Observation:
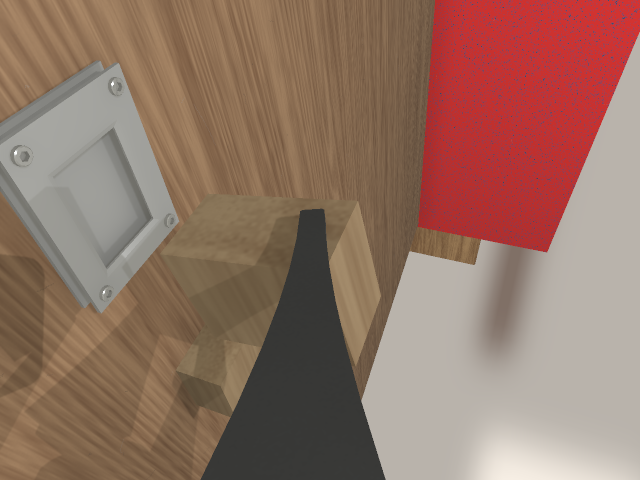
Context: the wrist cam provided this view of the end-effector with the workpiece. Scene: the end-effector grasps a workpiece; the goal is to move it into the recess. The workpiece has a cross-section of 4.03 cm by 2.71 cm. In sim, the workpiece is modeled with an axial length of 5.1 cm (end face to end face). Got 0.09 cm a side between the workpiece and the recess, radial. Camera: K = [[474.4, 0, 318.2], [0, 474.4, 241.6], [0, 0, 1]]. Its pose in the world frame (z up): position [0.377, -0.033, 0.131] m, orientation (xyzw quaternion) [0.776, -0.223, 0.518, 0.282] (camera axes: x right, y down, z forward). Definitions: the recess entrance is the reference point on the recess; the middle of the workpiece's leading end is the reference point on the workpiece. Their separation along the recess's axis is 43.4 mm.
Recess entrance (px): (112, 201)
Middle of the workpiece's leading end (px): (211, 267)
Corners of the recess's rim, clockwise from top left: (55, 177), (115, 127), (155, 218), (108, 270)
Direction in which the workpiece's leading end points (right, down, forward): [-0.90, -0.08, 0.42]
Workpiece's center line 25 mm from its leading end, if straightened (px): (280, 285)
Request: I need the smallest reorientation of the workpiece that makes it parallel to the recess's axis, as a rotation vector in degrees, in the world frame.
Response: [10, 0, 0]
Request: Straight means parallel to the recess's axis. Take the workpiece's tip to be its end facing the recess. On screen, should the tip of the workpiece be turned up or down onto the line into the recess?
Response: up
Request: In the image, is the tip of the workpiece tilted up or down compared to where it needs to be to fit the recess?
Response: down
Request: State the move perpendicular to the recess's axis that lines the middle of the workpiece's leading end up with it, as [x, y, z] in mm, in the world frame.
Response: [9.1, 10.9, 0.0]
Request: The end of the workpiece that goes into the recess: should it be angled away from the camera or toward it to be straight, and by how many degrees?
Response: Toward the camera, 7.8°
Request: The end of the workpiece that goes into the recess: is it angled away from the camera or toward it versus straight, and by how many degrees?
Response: Away from the camera, 7.8°
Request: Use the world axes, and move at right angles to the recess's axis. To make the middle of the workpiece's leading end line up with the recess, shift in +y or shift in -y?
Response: +y
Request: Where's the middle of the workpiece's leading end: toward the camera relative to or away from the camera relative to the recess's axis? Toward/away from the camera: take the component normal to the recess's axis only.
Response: Away
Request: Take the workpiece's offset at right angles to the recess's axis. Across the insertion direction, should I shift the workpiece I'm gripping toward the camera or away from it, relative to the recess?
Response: I should shift it toward the camera.
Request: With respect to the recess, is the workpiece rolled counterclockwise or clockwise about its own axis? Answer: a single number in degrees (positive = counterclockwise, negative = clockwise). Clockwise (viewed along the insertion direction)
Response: 1.2
